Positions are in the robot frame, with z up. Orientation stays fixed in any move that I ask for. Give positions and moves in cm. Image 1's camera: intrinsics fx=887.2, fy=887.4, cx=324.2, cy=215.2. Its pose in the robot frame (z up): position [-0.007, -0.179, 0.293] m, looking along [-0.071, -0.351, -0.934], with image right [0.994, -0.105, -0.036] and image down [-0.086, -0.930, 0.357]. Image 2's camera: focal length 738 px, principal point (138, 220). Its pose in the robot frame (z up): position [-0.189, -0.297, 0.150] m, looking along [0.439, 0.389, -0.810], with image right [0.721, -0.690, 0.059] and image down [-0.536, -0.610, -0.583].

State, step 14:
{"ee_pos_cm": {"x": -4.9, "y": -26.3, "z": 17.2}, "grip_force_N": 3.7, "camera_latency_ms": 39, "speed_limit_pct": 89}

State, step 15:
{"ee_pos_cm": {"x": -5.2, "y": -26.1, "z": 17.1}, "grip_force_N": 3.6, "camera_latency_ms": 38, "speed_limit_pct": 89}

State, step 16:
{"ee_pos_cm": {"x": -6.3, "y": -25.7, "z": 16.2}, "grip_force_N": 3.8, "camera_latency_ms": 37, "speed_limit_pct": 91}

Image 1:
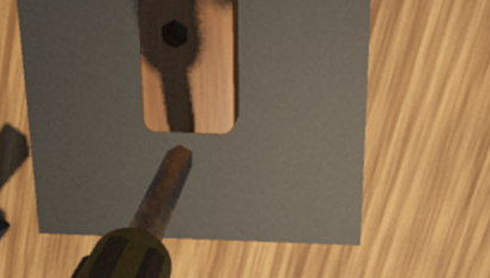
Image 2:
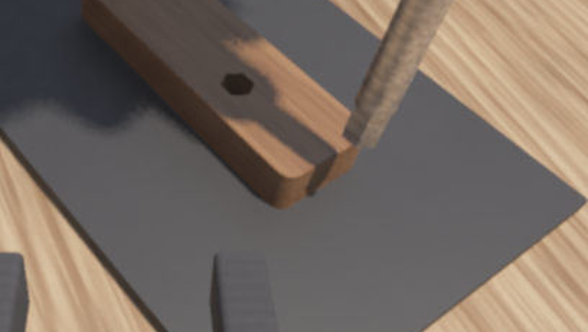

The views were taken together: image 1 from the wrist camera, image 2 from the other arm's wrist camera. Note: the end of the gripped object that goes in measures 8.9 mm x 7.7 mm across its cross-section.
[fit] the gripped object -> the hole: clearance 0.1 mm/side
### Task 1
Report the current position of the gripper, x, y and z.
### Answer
{"x": -6.3, "y": -25.7, "z": 16.2}

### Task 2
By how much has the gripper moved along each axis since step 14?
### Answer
{"x": -1.4, "y": 0.6, "z": -1.0}

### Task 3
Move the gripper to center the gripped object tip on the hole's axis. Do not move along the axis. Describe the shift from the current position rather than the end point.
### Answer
{"x": 0.2, "y": 3.6, "z": 0.0}

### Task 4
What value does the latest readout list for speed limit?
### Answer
91%
